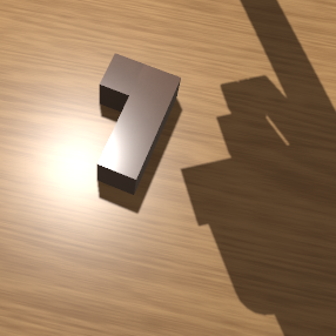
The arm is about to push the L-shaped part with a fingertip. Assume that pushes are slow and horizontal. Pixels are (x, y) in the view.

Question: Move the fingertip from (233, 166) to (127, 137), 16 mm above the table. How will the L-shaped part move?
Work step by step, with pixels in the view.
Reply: In the view, it goes mostly left.
The center of mass is at (135, 119).
The push's line passes below the center of mass.
Pushing left, below the center of mass, turns it clockwise.
Answer: It slides, and turns clockwise by about 40° (seen from above).
